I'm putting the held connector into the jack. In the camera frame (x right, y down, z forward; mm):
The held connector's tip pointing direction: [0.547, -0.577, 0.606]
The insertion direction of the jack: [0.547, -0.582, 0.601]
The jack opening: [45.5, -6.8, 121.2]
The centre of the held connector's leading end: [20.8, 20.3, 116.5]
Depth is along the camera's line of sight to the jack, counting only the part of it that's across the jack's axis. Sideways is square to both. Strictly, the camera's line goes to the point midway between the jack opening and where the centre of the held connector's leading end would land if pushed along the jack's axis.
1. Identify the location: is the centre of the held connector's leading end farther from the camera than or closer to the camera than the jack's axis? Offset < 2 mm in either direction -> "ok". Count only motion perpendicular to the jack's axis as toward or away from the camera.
Farther
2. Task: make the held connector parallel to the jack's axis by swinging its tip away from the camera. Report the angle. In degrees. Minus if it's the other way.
0
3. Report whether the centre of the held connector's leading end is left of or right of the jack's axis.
Left
